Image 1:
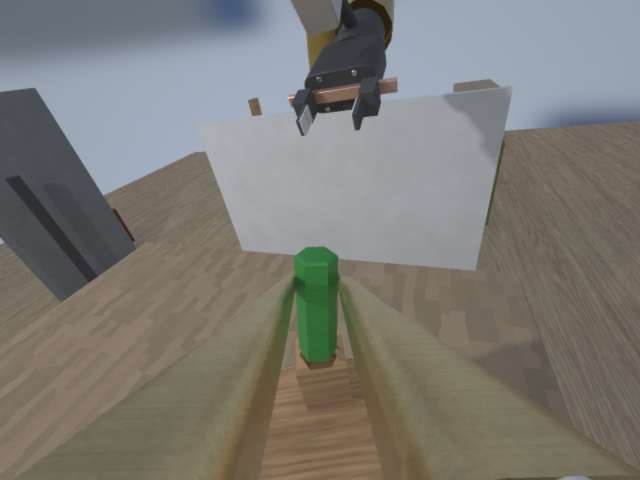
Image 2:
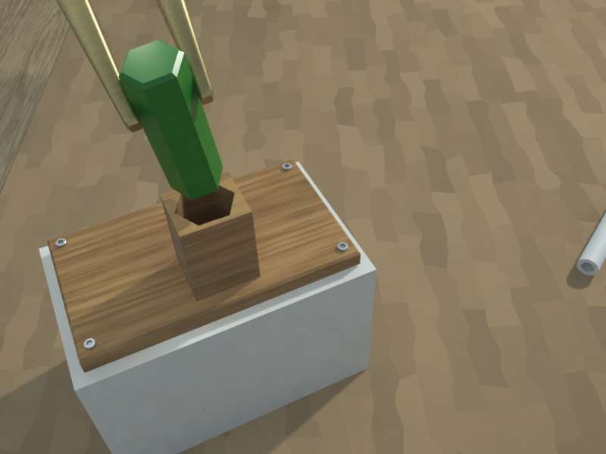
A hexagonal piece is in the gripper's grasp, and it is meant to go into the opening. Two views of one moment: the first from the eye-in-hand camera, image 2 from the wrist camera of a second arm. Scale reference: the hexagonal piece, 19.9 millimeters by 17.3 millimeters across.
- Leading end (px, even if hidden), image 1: [318, 349]
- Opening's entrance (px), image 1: [319, 351]
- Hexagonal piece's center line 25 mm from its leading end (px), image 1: [317, 311]
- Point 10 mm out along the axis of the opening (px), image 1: [317, 340]
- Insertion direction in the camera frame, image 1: [0.15, 0.83, 0.54]
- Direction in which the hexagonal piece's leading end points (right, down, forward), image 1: [0.02, 0.91, 0.41]
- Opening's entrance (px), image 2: [205, 202]
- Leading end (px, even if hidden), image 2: [197, 179]
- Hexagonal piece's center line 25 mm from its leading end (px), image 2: [179, 133]
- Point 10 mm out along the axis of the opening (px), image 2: [201, 182]
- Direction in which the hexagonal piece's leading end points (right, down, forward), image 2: [0.10, 0.53, 0.84]
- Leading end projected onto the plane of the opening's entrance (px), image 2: [201, 195]
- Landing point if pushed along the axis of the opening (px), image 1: [320, 358]

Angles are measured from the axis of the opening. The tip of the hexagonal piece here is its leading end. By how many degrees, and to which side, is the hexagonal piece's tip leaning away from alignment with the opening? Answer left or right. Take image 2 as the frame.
6 degrees, right

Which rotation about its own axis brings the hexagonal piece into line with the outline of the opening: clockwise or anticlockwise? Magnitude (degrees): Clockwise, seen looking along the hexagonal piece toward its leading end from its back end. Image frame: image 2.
3° anticlockwise

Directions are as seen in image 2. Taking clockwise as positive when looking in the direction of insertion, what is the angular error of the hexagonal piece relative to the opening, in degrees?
3°

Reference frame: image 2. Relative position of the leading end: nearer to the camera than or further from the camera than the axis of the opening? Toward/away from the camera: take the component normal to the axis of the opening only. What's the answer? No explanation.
Further

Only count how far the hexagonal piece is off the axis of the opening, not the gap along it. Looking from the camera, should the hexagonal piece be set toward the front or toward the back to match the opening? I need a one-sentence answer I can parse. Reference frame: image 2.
It should be set toward the front.

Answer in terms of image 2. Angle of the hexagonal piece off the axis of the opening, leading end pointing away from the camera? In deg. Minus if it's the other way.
10

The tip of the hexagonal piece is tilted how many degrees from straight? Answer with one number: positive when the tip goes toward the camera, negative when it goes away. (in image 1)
+7°

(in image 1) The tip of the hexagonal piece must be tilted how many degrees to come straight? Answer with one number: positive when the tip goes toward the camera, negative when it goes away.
-7°
